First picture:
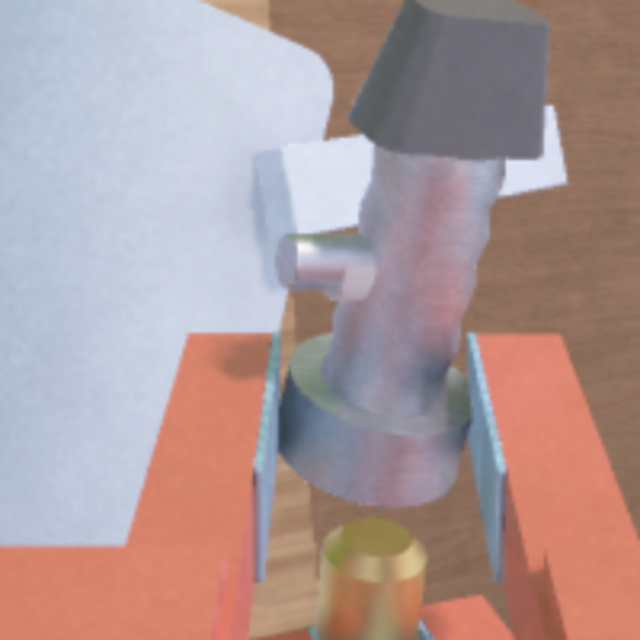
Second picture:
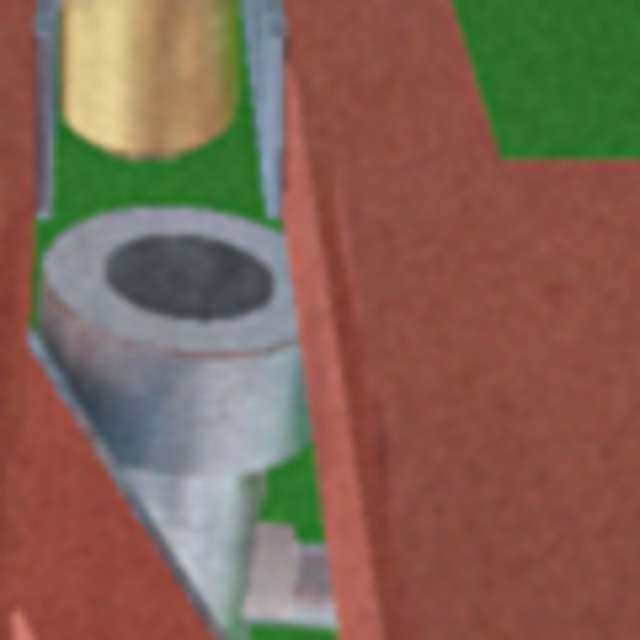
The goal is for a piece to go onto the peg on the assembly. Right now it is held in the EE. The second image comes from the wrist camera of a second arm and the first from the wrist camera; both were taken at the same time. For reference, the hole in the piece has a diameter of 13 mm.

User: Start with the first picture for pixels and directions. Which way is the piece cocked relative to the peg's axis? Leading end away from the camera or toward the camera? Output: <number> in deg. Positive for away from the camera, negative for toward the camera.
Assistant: 3
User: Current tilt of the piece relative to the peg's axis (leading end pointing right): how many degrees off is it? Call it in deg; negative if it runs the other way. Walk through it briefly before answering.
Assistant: Leading end at (365, 451)
50 mm back along its center line: (466, 54)
If it were straight, that would be at (409, 38)
The difference has a component of 58.7 px right
At about 9.28 px/mm, that's 58.7 / 9.28 = 6.3 mm
Its tail end leans asin(6.3 / 50) = 7° that way, so its leading end points left
Answer: -7
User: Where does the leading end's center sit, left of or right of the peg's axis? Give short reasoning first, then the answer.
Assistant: Leading end at (365, 451), peg at (376, 537)
Gap along the axis ≈ 12.3 mm
Pushed straight on, it lands at (355, 543)
Its miss has a component of 20.4 px left
Scale that way ≈ 8.3 px/mm
Offset = 20.4 / 8.3 = 2.5 mm
Answer: left
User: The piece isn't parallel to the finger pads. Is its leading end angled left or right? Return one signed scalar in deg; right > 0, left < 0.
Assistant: -12
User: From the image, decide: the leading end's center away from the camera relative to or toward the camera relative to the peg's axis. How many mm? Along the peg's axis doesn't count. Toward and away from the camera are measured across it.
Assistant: 1.9 mm toward
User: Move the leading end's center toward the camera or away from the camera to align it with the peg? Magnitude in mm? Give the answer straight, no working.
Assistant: 1.9 mm away
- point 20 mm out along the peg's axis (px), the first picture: (393, 386)
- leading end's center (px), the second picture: (189, 276)
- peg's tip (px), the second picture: (148, 128)
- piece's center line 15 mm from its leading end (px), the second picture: (171, 457)
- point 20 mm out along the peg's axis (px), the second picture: (147, 359)
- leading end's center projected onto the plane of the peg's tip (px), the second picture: (190, 132)
